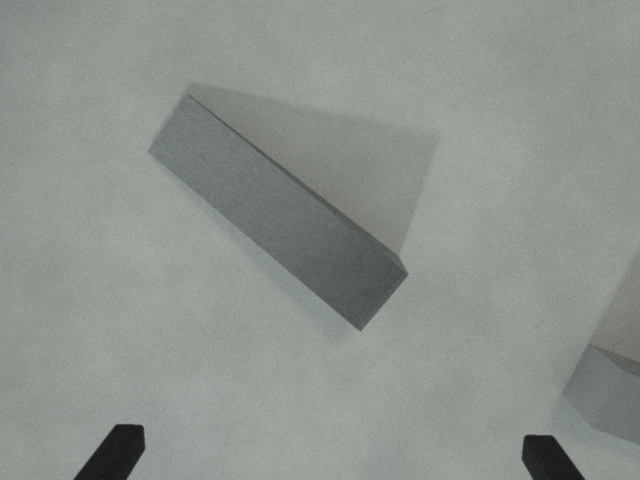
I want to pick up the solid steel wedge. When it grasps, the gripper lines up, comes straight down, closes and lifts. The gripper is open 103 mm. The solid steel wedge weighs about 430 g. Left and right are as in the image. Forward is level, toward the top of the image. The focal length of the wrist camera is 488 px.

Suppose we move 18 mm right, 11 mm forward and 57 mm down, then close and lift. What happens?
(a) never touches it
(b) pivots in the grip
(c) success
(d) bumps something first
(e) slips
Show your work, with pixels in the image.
Open fingertips: (247, 322) and (516, 328)
Their height above the table: 33 mm
Way in: clear.
Between the pads: nothing. They close 4 mm short of it.
Answer: a
